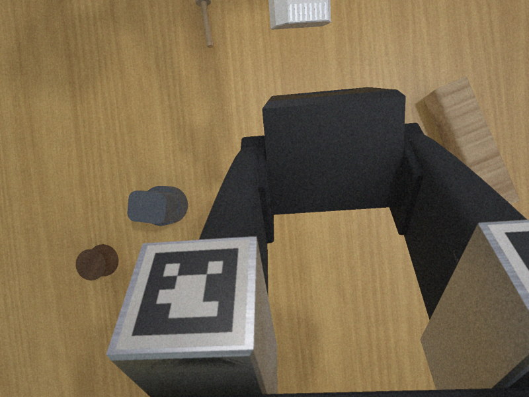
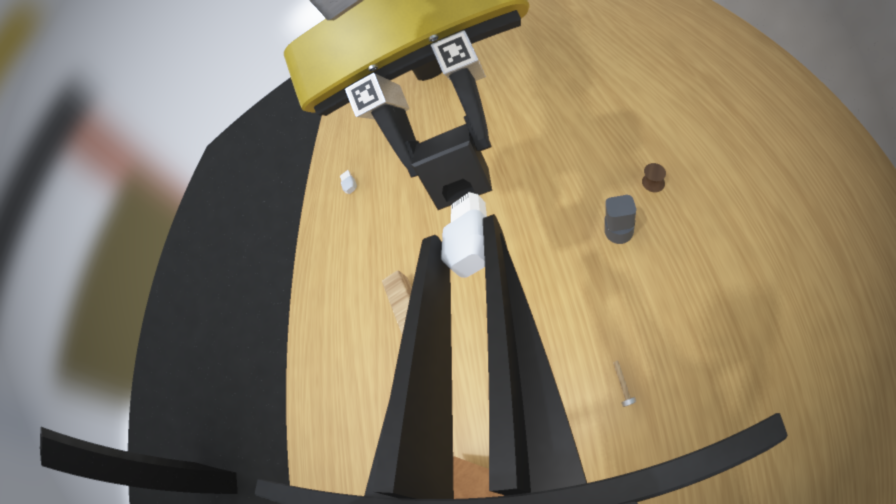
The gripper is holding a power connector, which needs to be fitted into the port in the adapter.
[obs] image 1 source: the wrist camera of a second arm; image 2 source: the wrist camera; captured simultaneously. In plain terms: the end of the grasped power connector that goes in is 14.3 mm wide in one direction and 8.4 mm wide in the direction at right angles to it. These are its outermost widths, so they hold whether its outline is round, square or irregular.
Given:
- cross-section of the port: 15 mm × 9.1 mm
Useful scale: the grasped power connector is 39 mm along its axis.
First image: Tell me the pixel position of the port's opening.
(324, 92)
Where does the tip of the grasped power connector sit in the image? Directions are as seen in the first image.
(302, 25)
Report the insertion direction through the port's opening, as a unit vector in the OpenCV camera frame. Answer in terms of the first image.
[0.09, 0.94, 0.32]
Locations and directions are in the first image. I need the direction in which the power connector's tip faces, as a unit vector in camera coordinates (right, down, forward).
[0.09, 0.94, 0.32]
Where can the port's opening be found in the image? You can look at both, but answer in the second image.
(456, 189)
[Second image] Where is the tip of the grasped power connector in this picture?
(466, 204)
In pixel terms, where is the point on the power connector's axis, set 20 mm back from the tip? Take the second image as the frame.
(467, 232)
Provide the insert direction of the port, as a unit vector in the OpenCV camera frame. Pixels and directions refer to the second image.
[0.03, -0.66, 0.75]
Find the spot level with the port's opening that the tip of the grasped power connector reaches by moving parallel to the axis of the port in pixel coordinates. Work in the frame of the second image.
(465, 185)
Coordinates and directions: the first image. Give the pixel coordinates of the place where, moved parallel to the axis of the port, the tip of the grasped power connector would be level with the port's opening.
(306, 93)
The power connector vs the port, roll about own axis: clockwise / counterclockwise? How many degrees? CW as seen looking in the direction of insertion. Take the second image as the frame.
17° counterclockwise
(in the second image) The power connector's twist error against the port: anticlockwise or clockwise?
The twist error is anticlockwise.
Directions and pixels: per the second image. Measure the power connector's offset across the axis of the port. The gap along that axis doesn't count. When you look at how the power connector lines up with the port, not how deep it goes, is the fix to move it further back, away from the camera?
Yes
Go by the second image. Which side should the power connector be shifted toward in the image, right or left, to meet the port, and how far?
Left, 4.3 mm
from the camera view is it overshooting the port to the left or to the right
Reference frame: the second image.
to the right
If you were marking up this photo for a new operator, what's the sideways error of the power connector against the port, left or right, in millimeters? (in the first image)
Left, 4.8 mm
